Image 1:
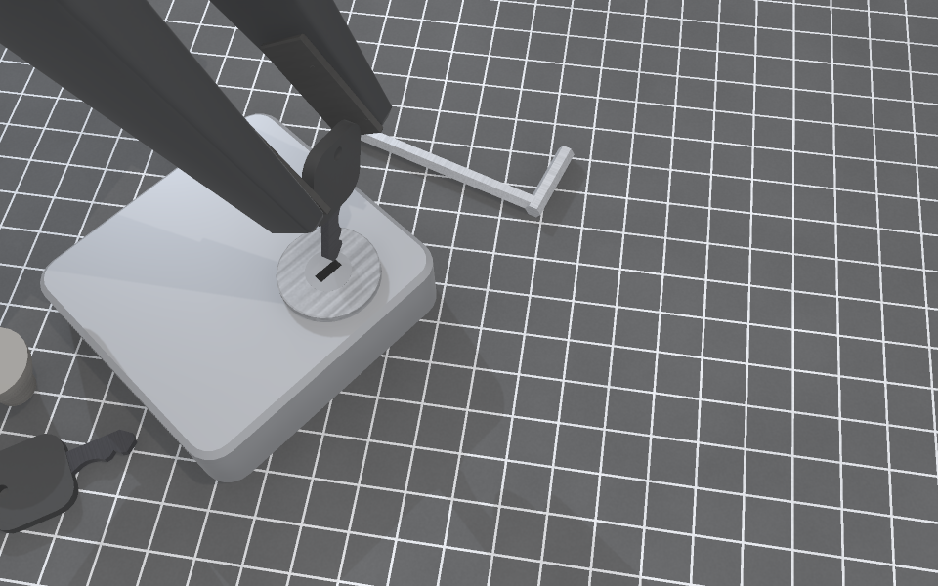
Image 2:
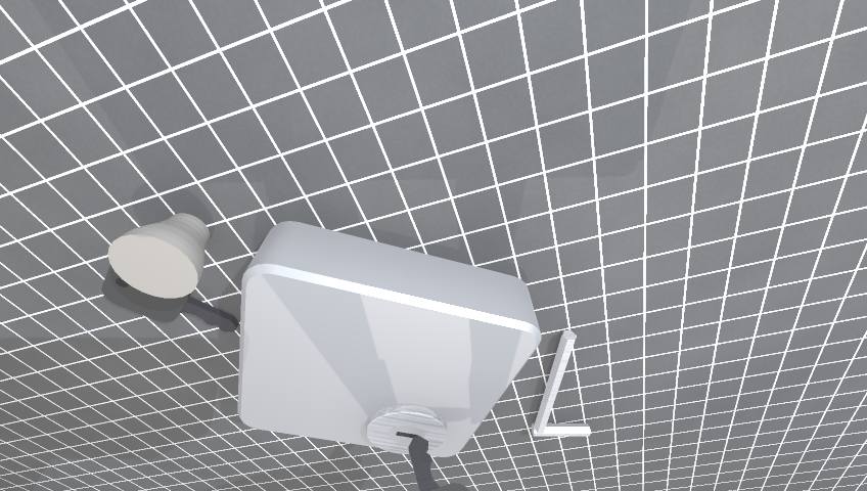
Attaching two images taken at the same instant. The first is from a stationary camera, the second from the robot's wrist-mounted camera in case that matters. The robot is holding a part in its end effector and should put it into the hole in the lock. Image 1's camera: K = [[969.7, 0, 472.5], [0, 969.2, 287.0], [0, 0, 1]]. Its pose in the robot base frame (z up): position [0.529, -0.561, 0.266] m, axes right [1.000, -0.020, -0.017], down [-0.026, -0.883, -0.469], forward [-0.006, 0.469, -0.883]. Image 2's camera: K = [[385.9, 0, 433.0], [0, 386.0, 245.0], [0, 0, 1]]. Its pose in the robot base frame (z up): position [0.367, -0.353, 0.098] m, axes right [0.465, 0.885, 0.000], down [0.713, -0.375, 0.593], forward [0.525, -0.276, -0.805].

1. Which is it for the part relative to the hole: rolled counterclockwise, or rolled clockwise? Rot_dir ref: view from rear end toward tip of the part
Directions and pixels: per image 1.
Counterclockwise
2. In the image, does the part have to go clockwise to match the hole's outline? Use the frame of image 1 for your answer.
Yes.
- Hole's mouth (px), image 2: (406, 435)
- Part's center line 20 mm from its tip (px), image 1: (332, 204)
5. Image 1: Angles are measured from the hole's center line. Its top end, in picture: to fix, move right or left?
left
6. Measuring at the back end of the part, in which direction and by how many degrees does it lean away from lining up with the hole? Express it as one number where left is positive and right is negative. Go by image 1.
-12°
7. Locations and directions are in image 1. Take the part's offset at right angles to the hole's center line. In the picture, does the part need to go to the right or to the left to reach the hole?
It needs to go to the left.
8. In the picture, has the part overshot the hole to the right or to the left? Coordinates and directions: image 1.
It has overshot to the right.
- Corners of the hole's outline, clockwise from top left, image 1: (314, 276), (335, 258), (341, 264), (321, 282)
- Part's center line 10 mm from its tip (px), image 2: (424, 465)
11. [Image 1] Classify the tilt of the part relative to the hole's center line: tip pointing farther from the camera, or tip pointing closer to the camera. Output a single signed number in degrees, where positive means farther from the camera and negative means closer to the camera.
-14
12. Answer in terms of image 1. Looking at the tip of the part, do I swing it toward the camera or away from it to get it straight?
Away
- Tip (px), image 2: (416, 438)
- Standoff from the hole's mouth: 1.5 mm
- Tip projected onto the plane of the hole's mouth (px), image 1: (332, 260)
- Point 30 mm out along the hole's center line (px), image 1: (311, 214)
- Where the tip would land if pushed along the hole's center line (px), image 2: (416, 434)
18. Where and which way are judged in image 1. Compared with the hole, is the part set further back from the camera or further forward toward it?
Further back
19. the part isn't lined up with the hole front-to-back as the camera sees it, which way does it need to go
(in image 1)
forward, toward the camera
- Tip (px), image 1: (332, 257)
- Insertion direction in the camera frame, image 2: [0.00, -0.59, 0.81]
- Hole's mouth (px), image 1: (328, 270)
